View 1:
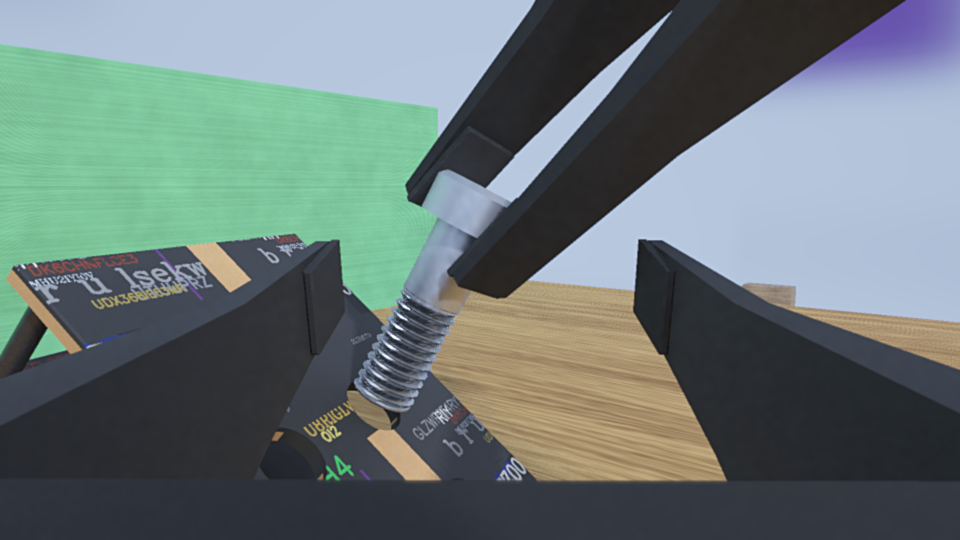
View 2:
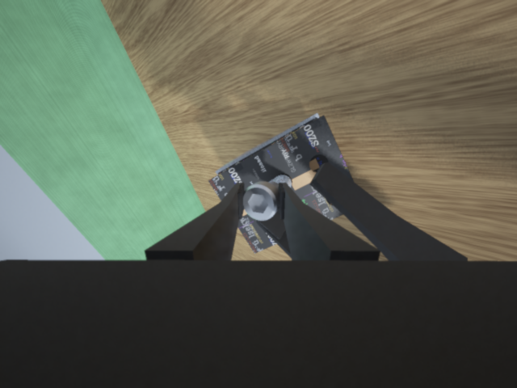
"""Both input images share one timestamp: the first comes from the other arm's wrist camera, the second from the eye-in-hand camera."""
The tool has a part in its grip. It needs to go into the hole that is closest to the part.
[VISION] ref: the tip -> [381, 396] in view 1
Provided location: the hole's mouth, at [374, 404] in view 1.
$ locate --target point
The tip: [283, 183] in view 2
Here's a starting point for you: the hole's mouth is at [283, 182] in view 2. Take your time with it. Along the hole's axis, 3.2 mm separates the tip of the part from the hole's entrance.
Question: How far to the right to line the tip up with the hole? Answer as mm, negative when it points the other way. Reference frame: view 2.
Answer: 0.0
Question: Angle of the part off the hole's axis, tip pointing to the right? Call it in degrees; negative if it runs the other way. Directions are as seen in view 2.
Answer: 18
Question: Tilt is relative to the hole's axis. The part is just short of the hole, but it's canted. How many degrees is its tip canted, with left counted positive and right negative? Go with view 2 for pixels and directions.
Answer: -18°
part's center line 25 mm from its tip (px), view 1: [426, 309]
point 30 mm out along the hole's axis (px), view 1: [446, 322]
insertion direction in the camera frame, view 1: [-0.63, 0.71, 0.32]
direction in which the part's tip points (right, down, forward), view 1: [-0.46, 0.88, 0.11]
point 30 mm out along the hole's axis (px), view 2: [284, 192]
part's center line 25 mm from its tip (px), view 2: [274, 190]
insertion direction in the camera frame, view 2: [0.09, -0.31, 0.95]
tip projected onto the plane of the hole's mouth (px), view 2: [283, 182]
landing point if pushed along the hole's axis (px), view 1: [374, 404]
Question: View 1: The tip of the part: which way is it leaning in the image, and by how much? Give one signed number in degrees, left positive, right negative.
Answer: -14°
